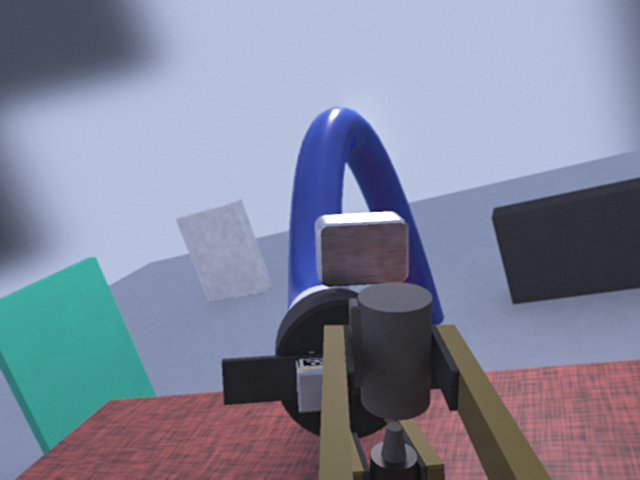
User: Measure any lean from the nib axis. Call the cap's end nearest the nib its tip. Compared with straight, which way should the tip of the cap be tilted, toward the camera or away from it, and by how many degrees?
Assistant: Toward the camera, 5.1°
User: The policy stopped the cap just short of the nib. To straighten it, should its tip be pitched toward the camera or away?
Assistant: Its tip should be pitched toward the camera.
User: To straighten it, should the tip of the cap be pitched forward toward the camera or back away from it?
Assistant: The tip should be pitched forward toward the camera.
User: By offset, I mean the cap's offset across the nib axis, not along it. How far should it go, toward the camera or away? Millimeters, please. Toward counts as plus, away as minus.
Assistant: -1.7 mm
